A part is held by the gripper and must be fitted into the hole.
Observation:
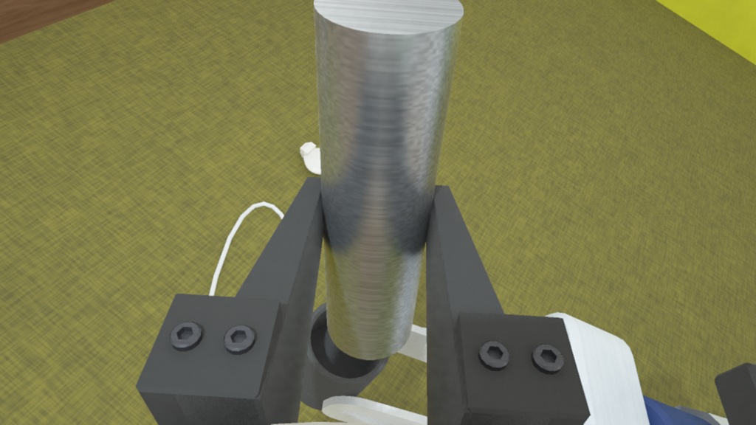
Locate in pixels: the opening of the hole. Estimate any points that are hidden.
[348, 339]
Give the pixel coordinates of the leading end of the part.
[369, 321]
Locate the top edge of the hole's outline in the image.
[350, 304]
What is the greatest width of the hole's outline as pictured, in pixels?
77 px
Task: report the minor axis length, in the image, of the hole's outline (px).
70 px
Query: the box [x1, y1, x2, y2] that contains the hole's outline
[311, 304, 384, 377]
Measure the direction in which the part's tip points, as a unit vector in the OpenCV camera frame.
[-0.05, 0.73, 0.68]
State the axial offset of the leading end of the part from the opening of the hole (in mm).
29.6 mm
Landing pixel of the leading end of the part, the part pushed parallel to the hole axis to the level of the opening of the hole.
[346, 352]
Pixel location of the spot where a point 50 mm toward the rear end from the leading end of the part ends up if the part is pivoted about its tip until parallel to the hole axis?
[428, 244]
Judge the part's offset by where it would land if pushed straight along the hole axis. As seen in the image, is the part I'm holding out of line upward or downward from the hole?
downward
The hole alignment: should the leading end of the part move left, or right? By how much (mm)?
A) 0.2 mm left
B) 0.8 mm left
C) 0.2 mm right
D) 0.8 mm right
D
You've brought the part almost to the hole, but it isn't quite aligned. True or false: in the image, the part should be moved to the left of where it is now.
False
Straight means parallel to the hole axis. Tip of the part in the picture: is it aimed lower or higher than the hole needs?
lower
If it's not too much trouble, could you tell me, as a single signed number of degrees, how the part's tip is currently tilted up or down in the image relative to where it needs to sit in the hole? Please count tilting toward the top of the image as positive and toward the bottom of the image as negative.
-10.4°
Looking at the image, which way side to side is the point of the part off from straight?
Right
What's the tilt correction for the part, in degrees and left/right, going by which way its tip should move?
15.3° left
